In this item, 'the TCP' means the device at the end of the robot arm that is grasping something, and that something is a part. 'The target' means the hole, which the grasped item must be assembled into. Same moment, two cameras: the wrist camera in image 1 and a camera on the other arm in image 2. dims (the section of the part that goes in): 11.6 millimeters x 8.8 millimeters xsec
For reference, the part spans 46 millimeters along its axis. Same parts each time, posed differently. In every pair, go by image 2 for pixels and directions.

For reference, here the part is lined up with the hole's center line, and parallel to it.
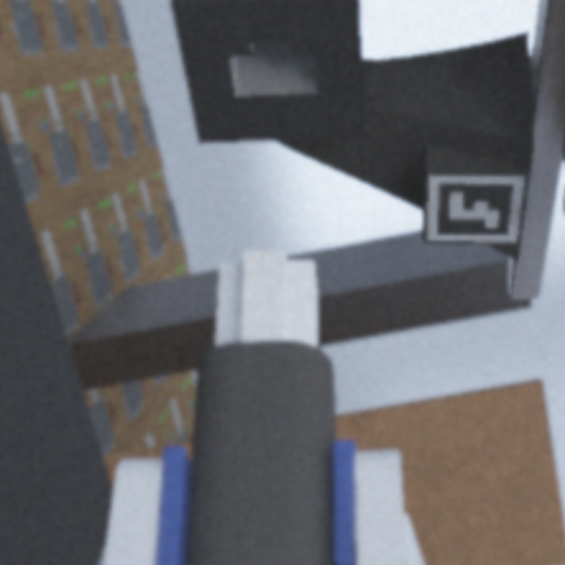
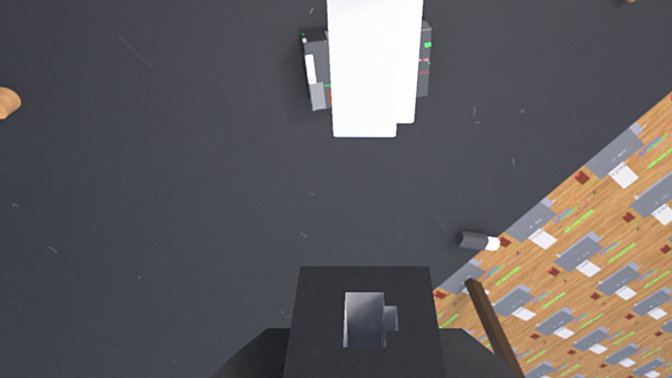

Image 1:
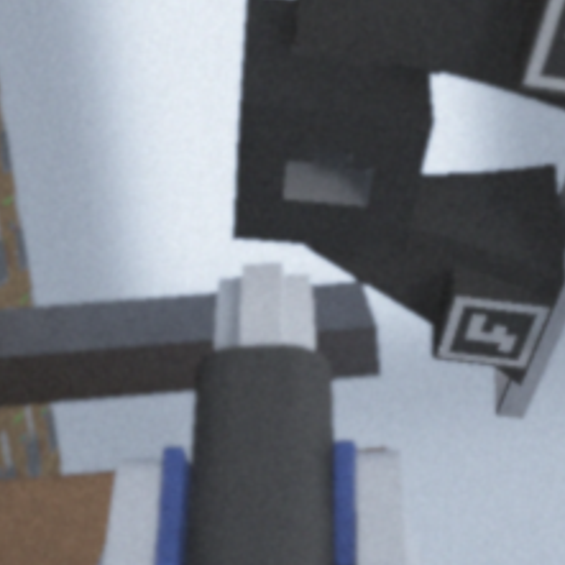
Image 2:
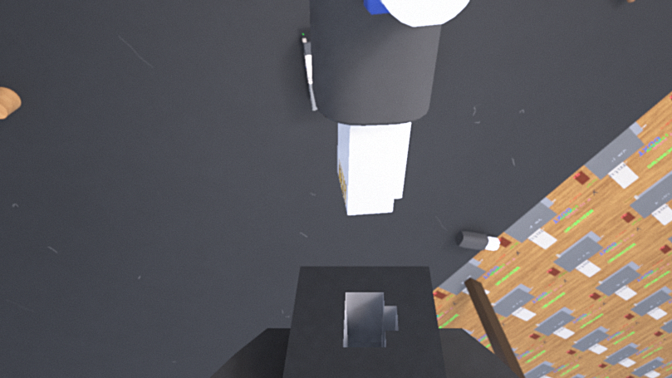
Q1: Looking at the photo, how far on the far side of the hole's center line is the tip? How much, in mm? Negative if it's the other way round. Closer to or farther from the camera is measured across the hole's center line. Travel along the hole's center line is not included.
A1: 8

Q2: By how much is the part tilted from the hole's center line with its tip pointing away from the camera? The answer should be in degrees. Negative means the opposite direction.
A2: 0
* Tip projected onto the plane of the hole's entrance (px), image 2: (363, 283)

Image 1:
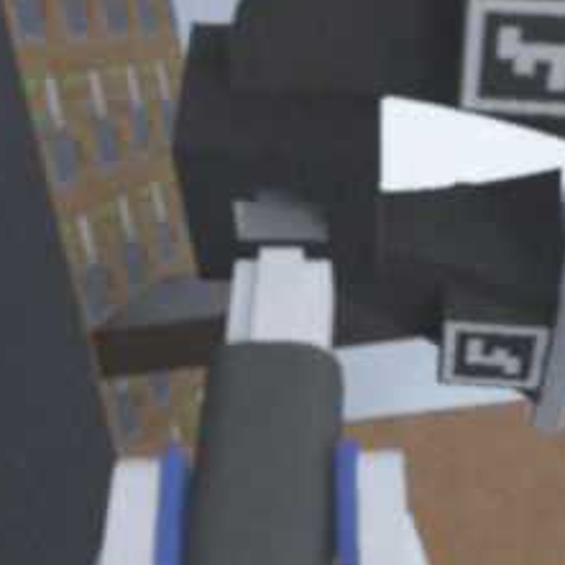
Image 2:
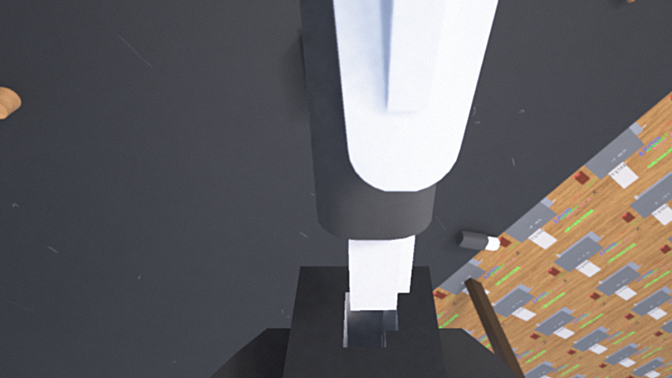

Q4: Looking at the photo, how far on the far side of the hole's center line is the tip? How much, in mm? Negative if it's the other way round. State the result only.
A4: -1

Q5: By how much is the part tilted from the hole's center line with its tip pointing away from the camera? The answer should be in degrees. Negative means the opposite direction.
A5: 0
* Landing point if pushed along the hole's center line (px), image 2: (371, 324)

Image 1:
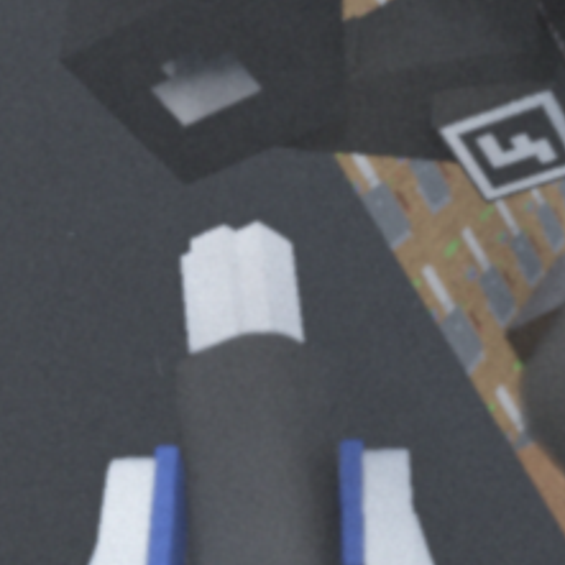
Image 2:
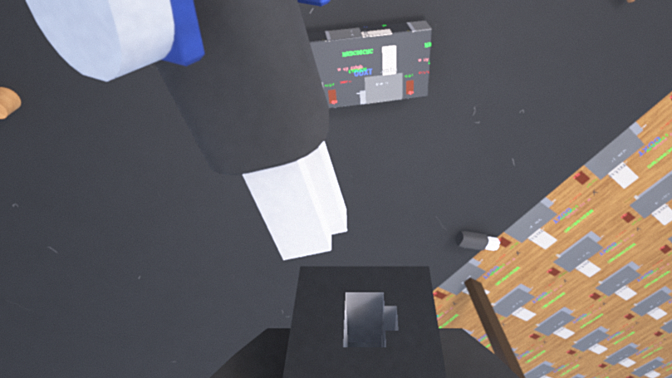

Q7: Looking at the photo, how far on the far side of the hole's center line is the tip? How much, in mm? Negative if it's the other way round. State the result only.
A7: 1
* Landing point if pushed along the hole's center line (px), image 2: (318, 317)

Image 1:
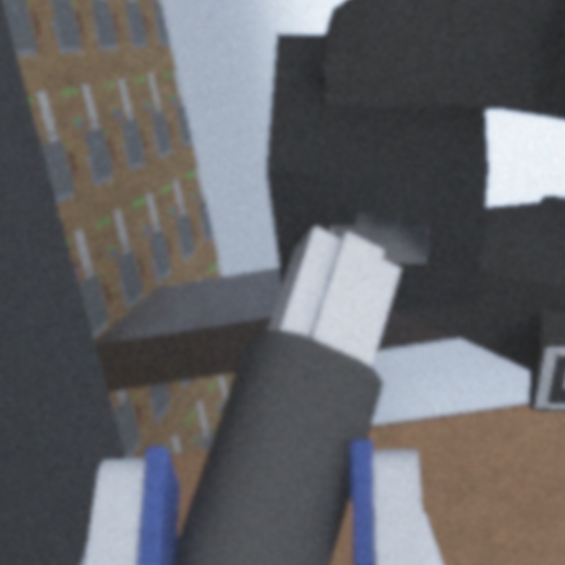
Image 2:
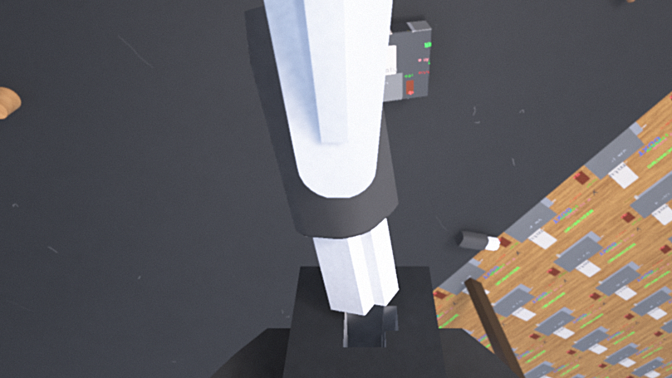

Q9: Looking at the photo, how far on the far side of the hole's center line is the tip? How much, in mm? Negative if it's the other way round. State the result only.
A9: 4

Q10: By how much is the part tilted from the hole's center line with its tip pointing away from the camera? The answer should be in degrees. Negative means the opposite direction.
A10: -15
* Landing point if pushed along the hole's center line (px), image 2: (364, 301)

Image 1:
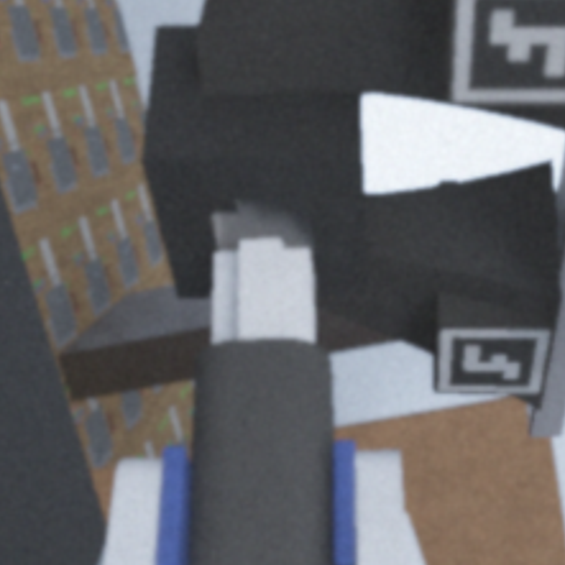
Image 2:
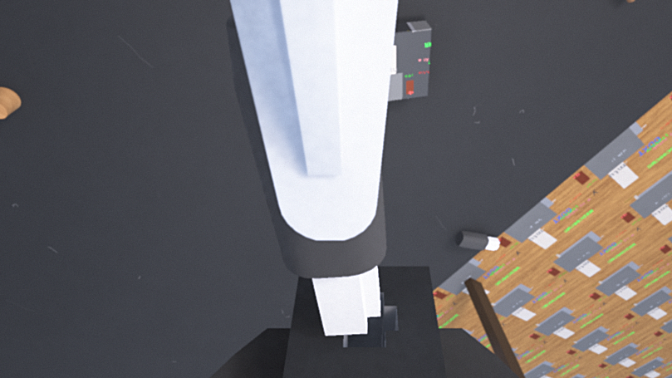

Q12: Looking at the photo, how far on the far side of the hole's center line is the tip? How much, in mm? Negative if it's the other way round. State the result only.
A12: 0

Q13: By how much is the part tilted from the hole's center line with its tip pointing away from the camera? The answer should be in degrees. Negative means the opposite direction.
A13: 0
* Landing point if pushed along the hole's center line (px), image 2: (347, 317)
